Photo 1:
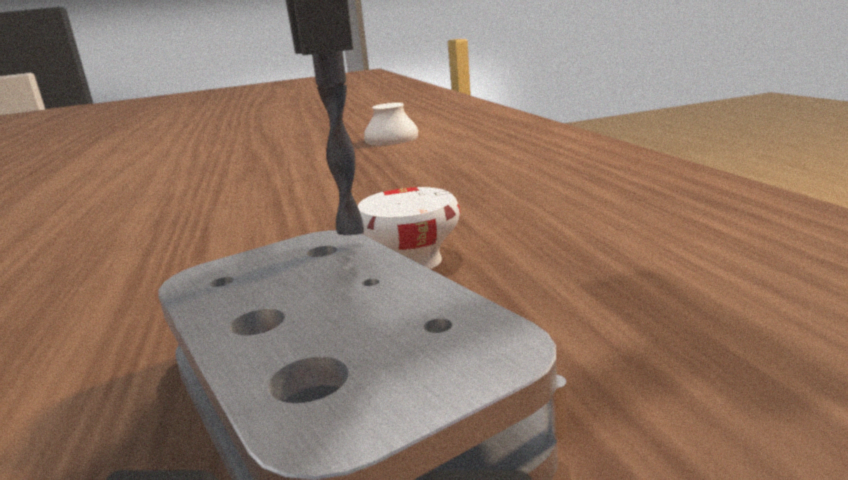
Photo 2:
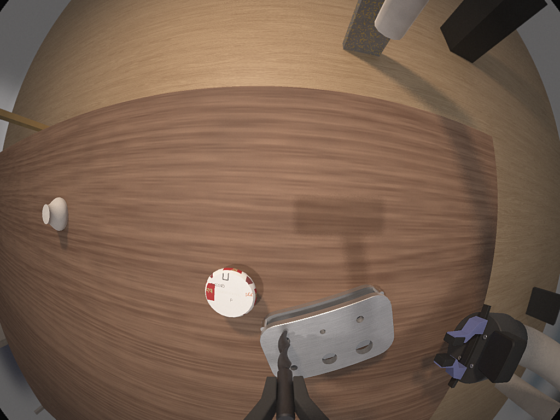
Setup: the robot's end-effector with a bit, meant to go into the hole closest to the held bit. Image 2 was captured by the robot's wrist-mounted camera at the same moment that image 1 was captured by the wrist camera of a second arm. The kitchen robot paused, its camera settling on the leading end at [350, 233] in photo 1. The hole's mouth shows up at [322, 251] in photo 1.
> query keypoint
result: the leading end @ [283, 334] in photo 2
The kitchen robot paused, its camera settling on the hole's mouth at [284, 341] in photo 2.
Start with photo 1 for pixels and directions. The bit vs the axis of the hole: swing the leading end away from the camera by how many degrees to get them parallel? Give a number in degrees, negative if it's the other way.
0
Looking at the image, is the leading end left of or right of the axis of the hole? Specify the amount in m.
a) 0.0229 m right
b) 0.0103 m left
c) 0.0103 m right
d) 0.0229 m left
c
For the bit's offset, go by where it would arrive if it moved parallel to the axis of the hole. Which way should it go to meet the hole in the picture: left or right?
Left
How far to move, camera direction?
1.7 mm toward the camera.
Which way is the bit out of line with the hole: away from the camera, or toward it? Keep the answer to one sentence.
It is out of line away from the camera.
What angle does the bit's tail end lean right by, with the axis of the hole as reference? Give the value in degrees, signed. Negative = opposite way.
1
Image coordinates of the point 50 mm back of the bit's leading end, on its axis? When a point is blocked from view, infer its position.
[331, 81]
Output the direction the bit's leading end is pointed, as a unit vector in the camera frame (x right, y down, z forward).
[0.08, 0.93, 0.36]
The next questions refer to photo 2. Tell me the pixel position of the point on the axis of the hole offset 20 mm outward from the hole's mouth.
[284, 355]
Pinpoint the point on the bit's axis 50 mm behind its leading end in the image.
[284, 373]
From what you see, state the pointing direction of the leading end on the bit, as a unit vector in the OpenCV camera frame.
[0.01, 0.02, 1.00]
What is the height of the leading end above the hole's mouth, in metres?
0.0043 m
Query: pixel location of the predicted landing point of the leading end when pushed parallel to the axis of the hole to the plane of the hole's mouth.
[283, 331]
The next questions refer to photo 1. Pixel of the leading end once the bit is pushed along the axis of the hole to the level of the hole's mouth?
[352, 244]
